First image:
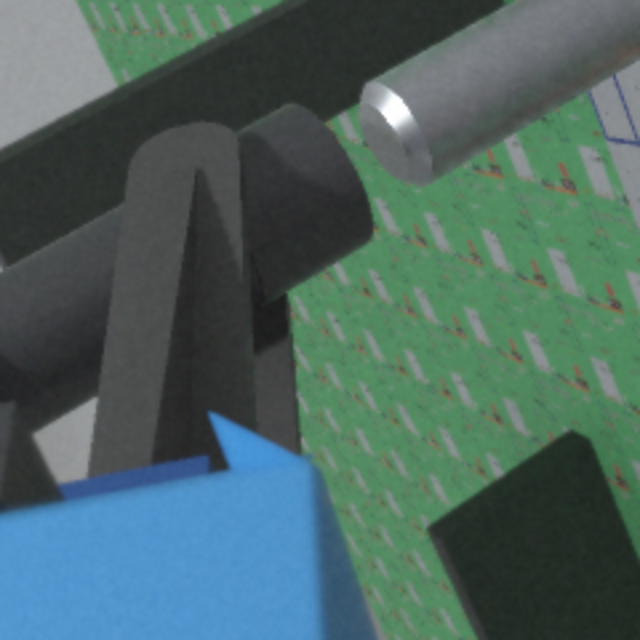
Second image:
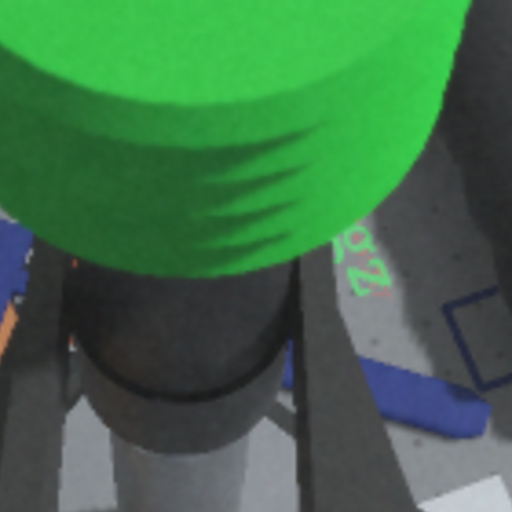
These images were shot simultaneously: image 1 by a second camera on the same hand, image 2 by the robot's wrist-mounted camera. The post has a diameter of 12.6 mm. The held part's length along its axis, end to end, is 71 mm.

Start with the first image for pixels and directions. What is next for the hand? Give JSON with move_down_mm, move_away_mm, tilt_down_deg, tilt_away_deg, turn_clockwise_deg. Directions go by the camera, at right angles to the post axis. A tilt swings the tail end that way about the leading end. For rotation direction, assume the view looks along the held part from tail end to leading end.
{"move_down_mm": 0.0, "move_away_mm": 0.0, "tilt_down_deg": 0, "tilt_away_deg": 0, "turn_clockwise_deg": 0}
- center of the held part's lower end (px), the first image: [328, 173]
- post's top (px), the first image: [383, 142]
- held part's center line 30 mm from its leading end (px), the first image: [75, 318]
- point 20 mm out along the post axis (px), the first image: [222, 234]
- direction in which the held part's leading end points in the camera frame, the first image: [0.82, -0.48, 0.30]
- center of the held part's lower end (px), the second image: [181, 356]
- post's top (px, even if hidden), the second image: [180, 384]
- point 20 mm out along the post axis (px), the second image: [182, 298]
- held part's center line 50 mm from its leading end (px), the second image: [186, 64]
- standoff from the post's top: 7 mm
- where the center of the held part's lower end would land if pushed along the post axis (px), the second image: [180, 384]
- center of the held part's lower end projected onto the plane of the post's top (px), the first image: [383, 142]
